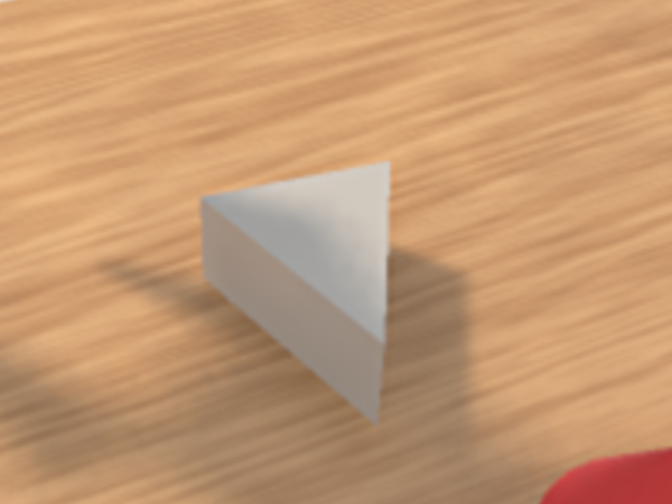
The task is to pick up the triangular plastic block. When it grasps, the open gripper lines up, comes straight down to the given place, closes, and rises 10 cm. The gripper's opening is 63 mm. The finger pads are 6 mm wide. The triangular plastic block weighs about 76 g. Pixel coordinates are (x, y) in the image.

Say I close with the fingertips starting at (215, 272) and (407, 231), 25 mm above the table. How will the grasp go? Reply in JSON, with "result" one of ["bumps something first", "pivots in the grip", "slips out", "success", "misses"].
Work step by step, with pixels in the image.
Way in: clear.
The fingers overlap it by 9 mm from their tips.
Width at the pads: 45 mm
Once gripped, the pads press on it about 20° from head-on.
Weight: about 76 g
Center of mass: (321, 270), 1 mm horizontally from the middle of where it's gripped
The pads can hold that.
Answer: {"result": "success"}
